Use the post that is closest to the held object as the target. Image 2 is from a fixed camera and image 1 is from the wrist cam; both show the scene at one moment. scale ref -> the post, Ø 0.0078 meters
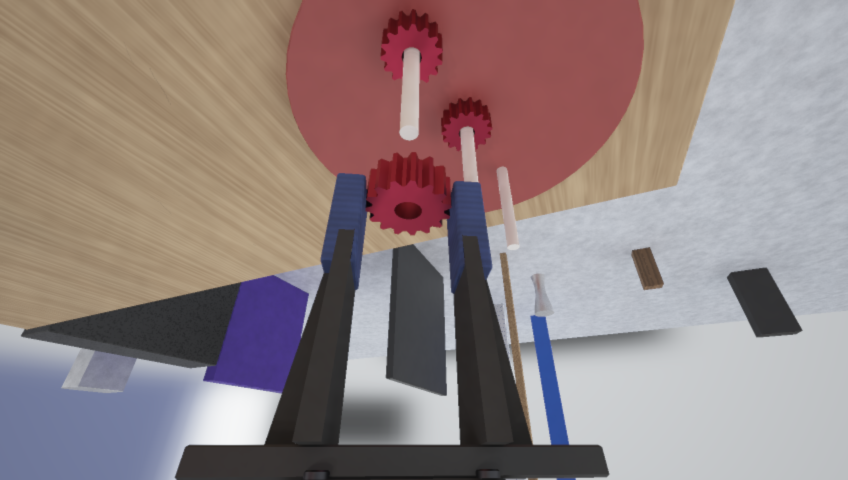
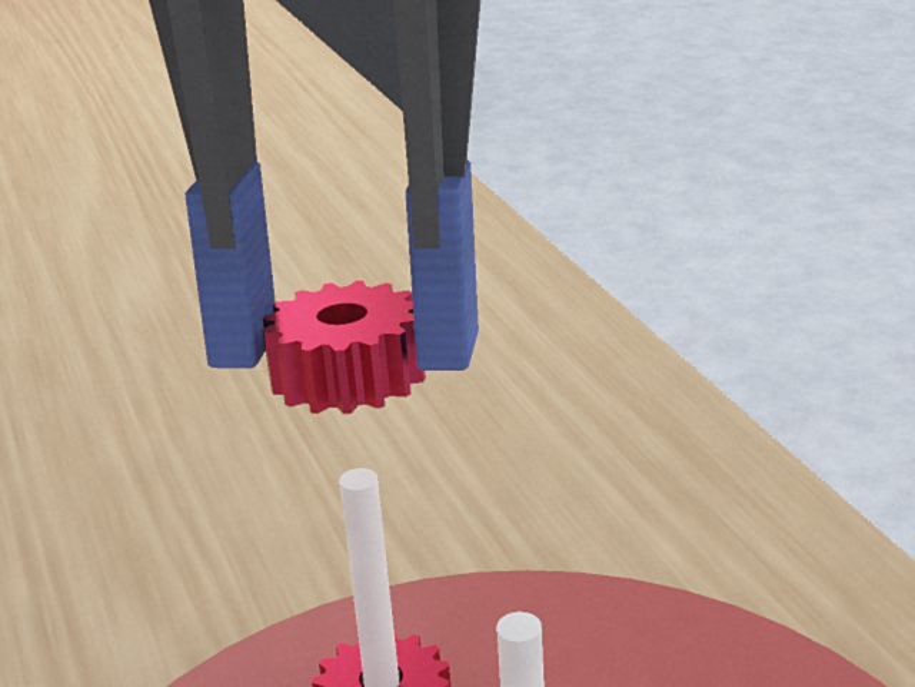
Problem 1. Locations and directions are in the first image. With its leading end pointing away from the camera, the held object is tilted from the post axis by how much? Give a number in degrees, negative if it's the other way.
3

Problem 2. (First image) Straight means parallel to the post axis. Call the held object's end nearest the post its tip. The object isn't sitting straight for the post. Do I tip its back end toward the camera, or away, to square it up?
Away

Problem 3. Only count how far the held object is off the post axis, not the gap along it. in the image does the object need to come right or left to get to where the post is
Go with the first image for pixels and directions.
left

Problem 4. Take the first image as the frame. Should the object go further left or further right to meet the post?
left

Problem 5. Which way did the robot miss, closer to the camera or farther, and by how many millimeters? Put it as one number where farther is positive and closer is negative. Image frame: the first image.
+2 mm

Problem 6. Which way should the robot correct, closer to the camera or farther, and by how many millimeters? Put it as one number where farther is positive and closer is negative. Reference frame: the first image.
-2 mm
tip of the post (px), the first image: (409, 133)
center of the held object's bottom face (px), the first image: (409, 183)
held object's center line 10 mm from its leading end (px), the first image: (408, 203)
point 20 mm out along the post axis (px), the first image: (407, 169)
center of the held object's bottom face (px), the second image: (349, 375)
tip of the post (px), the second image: (358, 479)
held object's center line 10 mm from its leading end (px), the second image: (343, 329)
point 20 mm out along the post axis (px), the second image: (348, 395)
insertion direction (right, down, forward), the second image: [0.06, 0.87, 0.48]
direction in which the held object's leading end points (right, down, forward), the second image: [0.07, 0.90, 0.44]
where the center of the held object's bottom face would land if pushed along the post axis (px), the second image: (361, 483)
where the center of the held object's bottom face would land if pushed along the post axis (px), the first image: (410, 136)

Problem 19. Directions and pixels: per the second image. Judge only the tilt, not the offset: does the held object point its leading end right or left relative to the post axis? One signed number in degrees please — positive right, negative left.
0
